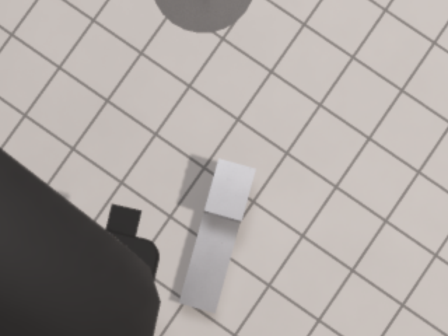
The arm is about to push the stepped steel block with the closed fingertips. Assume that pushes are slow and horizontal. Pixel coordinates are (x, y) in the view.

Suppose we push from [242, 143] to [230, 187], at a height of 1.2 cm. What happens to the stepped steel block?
It slides along with almost no turn.
